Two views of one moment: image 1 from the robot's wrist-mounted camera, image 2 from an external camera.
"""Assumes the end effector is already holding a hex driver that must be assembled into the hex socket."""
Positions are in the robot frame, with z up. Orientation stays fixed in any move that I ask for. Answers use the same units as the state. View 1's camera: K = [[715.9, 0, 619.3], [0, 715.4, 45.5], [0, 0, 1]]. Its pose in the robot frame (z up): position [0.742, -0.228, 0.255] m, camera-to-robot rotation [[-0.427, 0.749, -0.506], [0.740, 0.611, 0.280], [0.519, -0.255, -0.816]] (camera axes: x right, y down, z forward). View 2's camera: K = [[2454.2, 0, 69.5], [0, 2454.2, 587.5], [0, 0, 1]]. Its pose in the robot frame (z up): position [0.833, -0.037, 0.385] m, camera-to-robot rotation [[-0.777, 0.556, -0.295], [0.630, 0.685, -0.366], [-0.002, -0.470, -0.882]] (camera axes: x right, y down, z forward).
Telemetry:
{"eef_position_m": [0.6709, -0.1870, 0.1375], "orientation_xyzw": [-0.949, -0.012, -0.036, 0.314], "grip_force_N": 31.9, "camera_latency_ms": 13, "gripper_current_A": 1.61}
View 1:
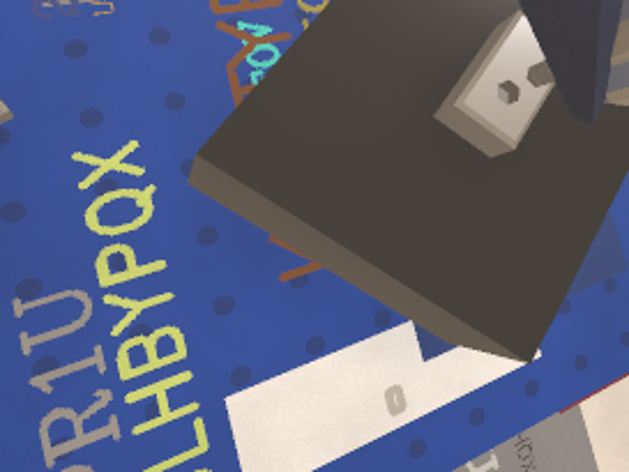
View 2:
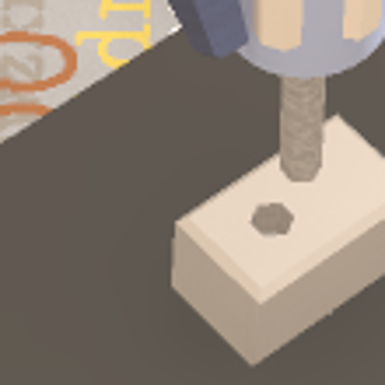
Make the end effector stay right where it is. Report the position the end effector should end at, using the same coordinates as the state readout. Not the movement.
[0.6709, -0.1870, 0.1375]

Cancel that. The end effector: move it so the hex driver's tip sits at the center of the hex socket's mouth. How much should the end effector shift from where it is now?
[0.0034, -0.0013, -0.0109]
